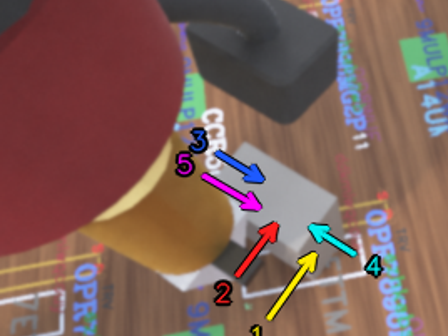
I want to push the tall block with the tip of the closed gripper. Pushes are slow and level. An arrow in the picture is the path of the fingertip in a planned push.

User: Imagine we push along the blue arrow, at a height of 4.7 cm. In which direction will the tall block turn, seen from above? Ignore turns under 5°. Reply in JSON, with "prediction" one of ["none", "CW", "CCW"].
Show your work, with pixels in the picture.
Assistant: The push goes from (217, 153) to (261, 179).
In the picture, it goes mostly right.
The center of mass is at (282, 216). Projected to the push's height, it's at (276, 206).
The push's line passes above the center of mass.
Pushing right, above the center of mass, turns it clockwise.
Answer: {"prediction": "CW"}
